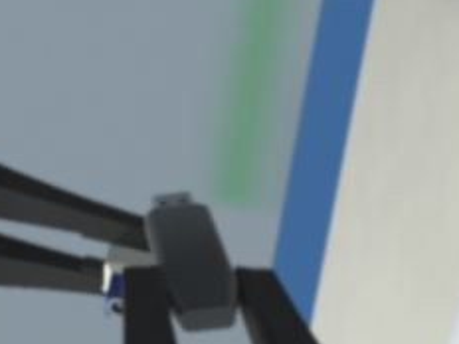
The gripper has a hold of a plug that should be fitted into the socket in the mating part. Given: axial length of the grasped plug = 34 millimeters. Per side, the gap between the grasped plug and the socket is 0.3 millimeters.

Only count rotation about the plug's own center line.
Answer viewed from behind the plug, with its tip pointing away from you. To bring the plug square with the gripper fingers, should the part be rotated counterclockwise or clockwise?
Clockwise
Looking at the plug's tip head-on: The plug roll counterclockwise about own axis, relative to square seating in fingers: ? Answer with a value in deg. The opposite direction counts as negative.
-9
